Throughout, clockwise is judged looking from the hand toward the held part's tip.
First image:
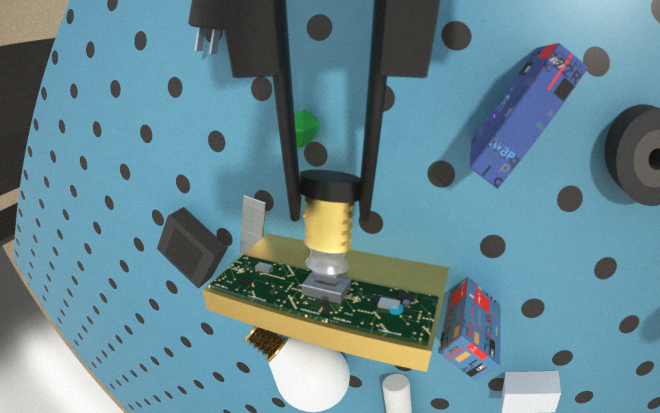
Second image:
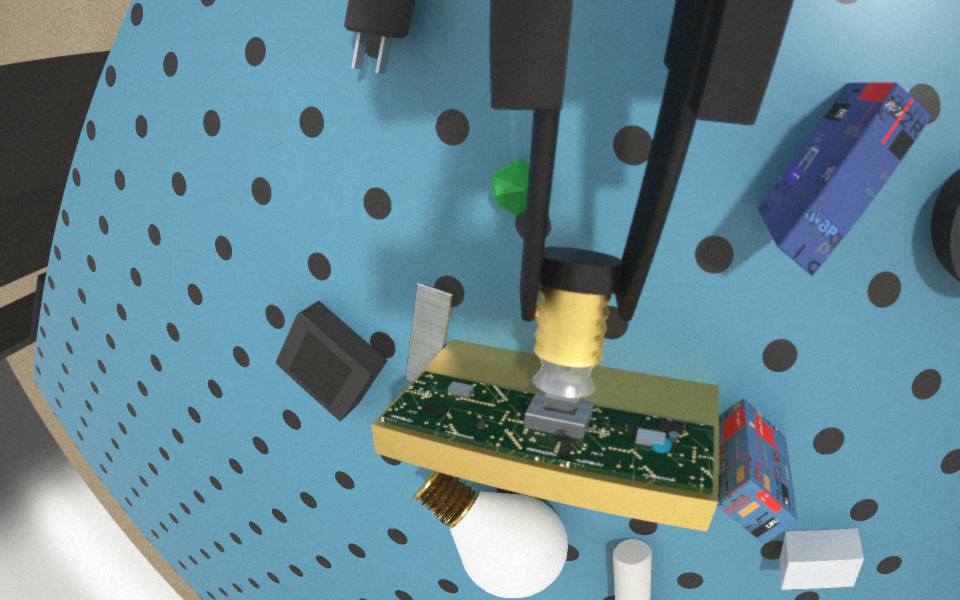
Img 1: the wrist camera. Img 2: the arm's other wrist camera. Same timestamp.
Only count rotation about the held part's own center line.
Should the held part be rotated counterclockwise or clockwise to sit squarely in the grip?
counterclockwise
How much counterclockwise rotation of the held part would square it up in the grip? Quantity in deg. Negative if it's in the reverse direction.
20
